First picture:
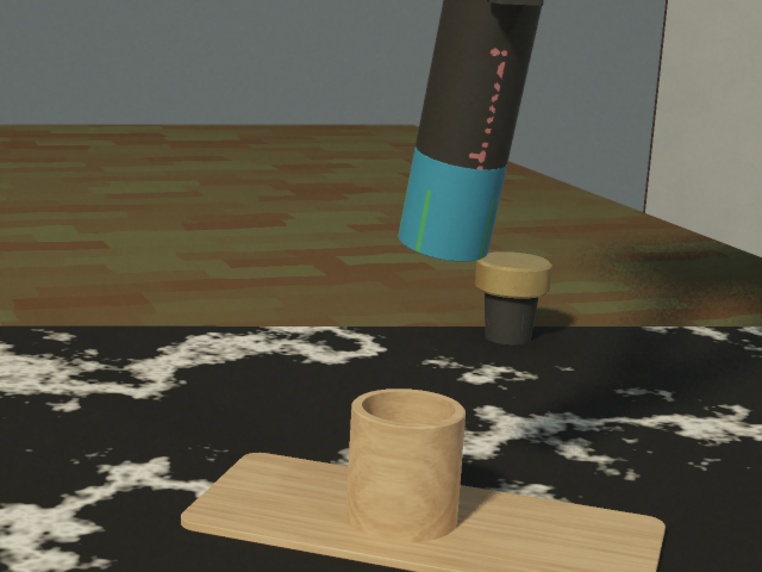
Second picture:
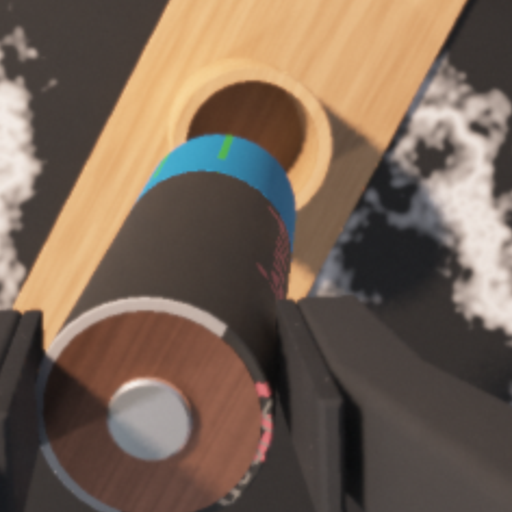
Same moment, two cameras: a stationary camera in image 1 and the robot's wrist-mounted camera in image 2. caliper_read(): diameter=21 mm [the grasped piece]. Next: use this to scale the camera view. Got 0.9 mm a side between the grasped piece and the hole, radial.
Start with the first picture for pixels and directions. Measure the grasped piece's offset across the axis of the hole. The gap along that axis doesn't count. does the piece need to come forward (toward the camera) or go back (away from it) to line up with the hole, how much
back, 6.7 mm
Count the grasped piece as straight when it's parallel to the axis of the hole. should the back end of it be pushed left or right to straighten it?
left
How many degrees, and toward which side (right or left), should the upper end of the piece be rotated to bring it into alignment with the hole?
7° to the left
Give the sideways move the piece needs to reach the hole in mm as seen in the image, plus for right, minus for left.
-5.4 mm
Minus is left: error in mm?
5.4 mm
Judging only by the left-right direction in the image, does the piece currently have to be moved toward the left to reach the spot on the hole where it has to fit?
Yes
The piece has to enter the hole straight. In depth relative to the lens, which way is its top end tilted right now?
Toward the lens
